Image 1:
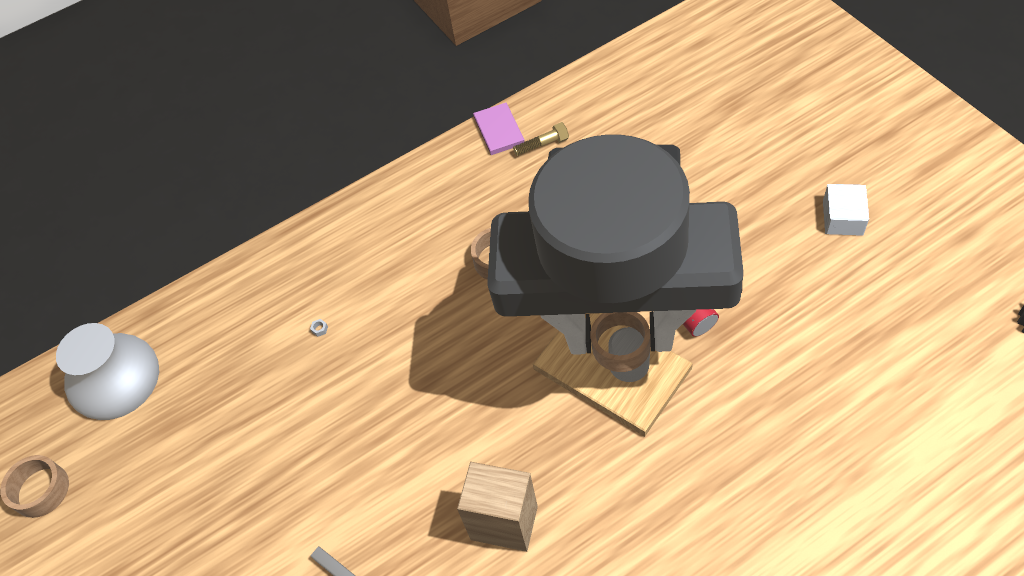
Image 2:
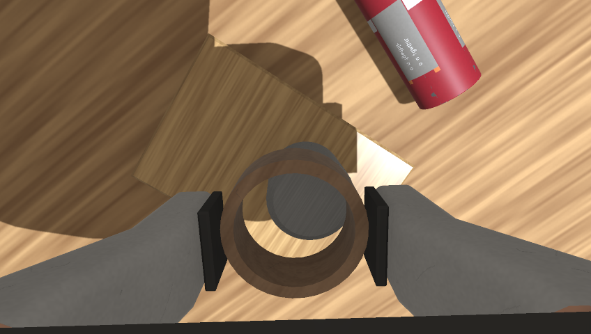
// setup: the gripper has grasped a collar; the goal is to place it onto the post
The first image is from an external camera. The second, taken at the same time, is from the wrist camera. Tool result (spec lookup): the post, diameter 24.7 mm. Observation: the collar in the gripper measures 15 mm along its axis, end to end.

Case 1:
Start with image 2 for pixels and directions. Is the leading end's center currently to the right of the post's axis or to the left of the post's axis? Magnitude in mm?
left, 5.0 mm

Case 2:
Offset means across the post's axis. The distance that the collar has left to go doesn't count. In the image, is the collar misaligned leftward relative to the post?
Yes

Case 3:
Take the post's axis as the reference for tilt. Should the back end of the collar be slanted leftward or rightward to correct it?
It should be slanted rightward.

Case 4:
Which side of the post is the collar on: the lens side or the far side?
the far side

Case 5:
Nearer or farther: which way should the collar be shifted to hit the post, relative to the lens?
Nearer
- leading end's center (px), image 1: [621, 346]
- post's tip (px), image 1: [629, 343]
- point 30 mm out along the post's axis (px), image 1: [629, 317]
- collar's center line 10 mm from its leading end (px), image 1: [620, 337]
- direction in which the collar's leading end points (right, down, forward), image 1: [0.13, 0.54, 0.83]
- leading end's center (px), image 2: [294, 210]
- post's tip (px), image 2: [311, 201]
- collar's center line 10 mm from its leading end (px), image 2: [294, 224]
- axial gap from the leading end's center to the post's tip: 0.8 mm
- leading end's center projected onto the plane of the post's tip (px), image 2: [294, 209]
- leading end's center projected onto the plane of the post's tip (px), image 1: [621, 346]
